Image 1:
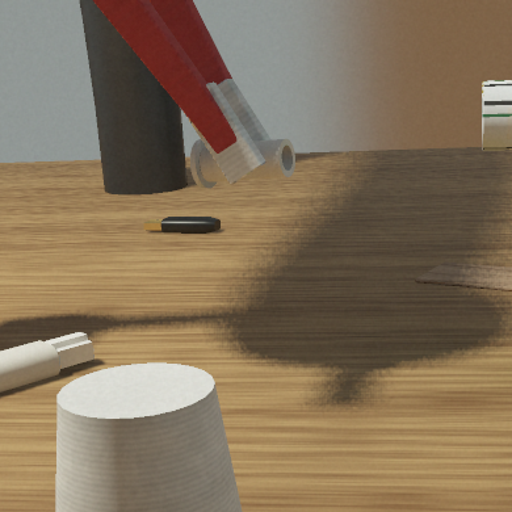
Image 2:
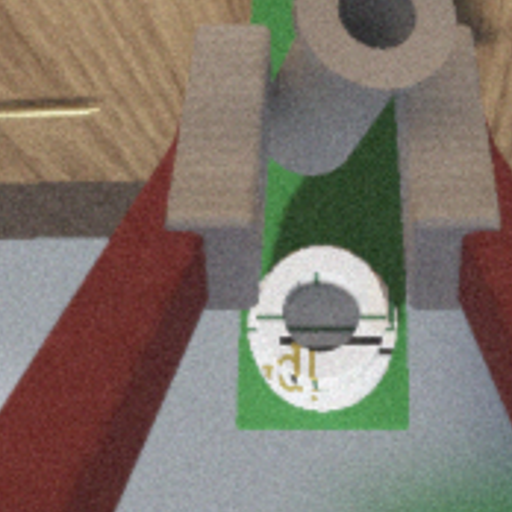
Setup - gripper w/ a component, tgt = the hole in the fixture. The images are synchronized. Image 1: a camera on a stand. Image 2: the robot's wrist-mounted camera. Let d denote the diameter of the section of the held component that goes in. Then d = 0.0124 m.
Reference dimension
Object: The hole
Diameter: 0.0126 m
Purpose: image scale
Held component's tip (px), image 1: (287, 158)
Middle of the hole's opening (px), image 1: (482, 116)
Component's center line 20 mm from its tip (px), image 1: (233, 161)
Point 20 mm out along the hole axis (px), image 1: (417, 118)
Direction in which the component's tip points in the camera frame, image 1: [0.90, 0.01, -0.43]
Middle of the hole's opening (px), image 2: (321, 311)
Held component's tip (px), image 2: (307, 126)
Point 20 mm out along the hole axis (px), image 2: (320, 287)
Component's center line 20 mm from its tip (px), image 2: (348, 59)
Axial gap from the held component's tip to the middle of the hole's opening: 62.1 mm
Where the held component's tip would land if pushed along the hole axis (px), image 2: (315, 240)
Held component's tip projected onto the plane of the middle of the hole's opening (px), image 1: (481, 153)

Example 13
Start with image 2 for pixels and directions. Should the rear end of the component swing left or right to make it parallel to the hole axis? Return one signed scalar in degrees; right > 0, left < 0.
-14

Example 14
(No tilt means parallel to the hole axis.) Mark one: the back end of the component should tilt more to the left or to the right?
left

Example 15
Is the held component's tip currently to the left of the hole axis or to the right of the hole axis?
Left

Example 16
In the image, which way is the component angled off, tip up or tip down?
Tip down

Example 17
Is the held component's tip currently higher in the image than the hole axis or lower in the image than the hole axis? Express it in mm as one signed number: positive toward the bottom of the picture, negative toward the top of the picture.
-11.3

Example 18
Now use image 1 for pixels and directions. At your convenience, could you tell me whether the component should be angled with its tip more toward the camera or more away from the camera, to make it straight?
Away

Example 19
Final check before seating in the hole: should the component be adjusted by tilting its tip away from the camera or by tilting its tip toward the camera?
It should be adjusted by tilting its tip 14° away from the camera.
